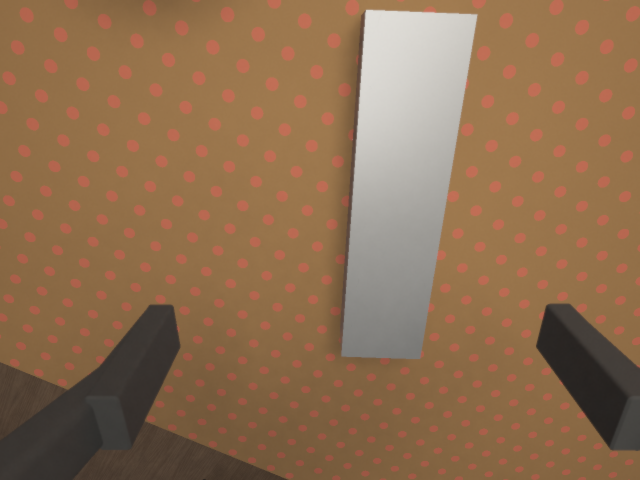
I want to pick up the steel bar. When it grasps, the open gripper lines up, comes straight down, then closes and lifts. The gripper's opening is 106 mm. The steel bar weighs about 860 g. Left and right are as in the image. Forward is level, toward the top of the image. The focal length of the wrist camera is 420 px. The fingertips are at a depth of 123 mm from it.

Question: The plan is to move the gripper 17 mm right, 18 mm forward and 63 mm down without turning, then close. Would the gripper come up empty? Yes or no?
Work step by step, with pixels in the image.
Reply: Open fingertips: [261, 199] and [517, 198]
Their height above the table: 16 mm
Way in: clear.
The fingers overlap it by 4 mm from their tips.
Width at the pads: 37 mm
Once gripped, the pads press on it head-on.
Weight: about 860 g
Center of mass: [394, 206], 6 mm horizontally from the middle of where it's gripped
The pads can hold that.
Answer: No

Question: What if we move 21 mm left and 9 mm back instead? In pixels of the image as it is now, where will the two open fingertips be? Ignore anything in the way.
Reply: [111, 350] and [462, 349]

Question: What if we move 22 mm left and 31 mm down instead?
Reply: [144, 275] and [437, 274]

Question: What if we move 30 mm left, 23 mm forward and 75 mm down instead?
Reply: [155, 179] and [399, 178]

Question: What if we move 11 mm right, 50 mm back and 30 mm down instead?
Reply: [243, 384] and [505, 384]
